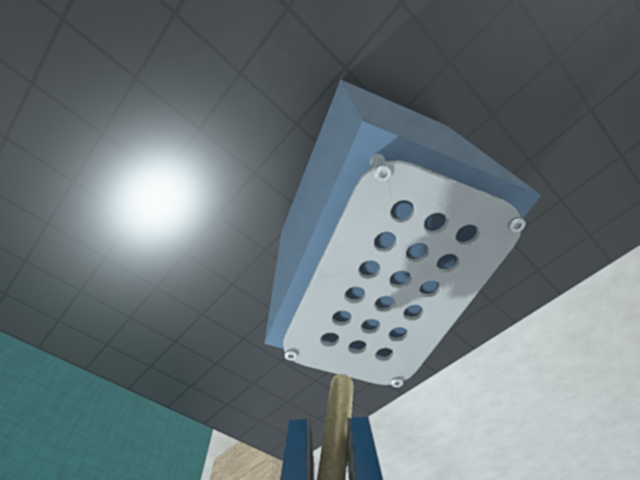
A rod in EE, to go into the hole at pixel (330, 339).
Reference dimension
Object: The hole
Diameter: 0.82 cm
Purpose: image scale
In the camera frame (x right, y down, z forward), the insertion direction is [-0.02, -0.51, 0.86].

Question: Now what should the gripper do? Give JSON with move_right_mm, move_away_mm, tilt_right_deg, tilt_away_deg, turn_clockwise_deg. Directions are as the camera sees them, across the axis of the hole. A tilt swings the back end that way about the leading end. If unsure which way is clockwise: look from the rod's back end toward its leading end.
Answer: {"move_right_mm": -3.9, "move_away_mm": 5.5, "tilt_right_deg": 9, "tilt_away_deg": 3, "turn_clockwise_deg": 0}
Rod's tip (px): (343, 376)
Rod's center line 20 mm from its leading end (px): (336, 429)
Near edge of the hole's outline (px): (329, 332)
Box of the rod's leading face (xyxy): [338, 373, 348, 380]
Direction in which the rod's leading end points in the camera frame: [0.15, -0.46, 0.87]
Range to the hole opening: 15.5 cm

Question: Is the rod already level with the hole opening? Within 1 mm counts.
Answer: No
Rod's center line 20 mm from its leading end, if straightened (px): (347, 431)
